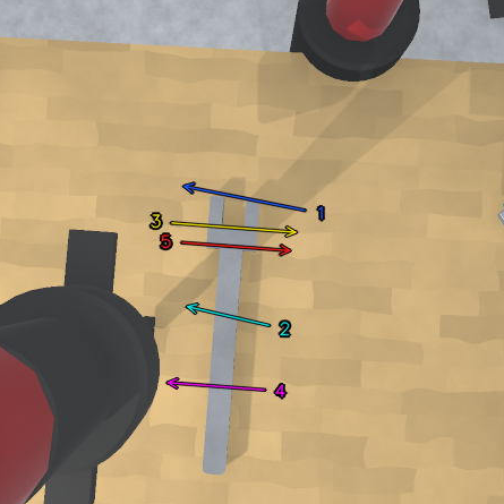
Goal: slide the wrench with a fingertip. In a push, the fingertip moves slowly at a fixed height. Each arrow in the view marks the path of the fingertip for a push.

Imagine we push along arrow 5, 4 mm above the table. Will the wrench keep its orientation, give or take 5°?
No.
